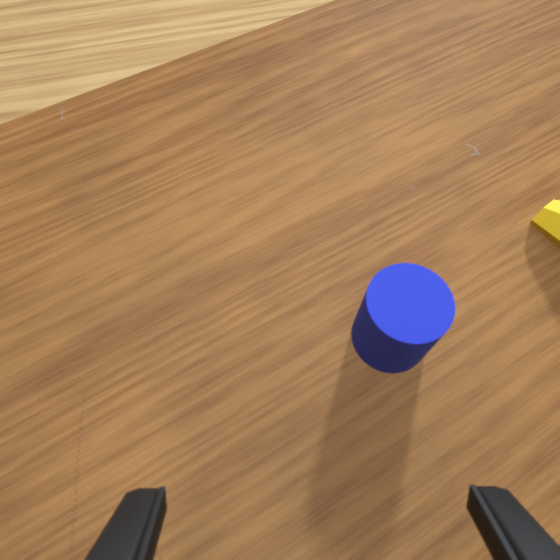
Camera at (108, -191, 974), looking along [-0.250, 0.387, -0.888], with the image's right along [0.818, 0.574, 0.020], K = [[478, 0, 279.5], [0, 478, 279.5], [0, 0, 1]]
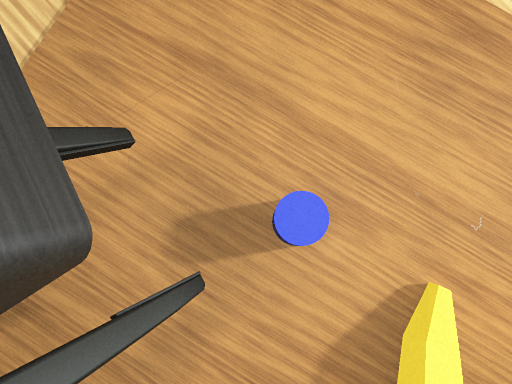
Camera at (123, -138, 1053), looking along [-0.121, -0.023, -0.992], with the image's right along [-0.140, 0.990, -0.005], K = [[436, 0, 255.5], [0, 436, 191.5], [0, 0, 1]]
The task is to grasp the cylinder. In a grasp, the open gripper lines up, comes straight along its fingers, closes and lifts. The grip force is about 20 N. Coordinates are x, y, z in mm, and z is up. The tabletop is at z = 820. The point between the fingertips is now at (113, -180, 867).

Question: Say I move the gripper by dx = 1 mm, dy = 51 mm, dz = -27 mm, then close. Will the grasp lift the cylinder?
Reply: No.

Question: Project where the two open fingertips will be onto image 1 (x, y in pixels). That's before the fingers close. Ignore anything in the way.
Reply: (301, 349) and (509, 350)

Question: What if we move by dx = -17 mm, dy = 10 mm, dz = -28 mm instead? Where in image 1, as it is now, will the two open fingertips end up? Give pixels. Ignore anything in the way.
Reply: (164, 430) and (390, 429)

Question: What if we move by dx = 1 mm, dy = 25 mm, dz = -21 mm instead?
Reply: (249, 417) and (482, 416)
